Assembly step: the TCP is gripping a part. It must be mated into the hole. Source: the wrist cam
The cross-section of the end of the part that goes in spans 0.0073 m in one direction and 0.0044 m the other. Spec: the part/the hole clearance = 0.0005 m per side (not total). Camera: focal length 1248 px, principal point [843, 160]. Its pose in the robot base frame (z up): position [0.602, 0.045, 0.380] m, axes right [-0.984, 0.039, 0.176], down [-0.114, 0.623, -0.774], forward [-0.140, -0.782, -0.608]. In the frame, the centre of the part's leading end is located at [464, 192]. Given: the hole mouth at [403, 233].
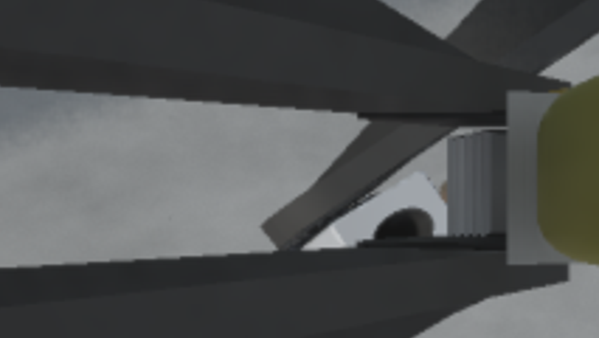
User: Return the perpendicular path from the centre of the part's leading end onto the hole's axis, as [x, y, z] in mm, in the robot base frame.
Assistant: [1.0, 1.3, -0.2]
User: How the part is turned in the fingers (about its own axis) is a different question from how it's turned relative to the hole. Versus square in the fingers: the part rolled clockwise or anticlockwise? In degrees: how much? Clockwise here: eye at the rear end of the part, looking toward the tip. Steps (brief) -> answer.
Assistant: Across its tip, its midline runs from [464, 178] to [464, 205]
Square in the fingers, that would run from [464, 178] to [464, 205]
So it's rolled about 0°
Answer: 0 deg
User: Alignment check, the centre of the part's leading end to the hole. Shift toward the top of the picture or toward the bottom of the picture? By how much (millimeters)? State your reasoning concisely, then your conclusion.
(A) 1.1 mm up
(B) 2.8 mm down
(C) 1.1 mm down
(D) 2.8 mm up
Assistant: Tip at [464, 192], hole at [403, 233]
Gap along the axis ≈ 19.2 mm
Pushed straight in, it lands at [413, 226]
Its miss has a component of 8.1 px toward the top of the picture
Scale that way ≈ 7.17 px/mm
Offset = 8.1 / 7.17 = 1.1 mm
Answer: C
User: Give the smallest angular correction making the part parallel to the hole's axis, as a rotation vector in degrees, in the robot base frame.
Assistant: [11, 4, 4]
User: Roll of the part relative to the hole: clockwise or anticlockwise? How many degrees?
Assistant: Clockwise, 32 deg
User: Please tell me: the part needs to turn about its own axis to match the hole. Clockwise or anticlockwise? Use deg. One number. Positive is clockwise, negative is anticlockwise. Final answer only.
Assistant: -32
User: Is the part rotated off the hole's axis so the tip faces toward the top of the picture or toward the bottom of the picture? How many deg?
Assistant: Up, 12 deg
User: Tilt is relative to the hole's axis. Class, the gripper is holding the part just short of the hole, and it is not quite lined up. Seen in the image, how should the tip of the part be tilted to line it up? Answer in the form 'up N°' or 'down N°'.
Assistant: down 12°
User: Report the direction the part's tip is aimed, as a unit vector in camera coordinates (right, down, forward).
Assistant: [-0.58, 0.06, 0.81]
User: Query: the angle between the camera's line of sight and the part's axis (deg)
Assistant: 19 deg
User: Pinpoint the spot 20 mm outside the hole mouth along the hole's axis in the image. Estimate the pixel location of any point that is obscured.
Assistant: [456, 197]
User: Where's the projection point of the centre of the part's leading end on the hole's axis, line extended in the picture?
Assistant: [453, 199]
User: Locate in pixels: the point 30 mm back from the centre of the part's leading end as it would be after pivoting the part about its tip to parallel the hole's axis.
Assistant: [566, 122]
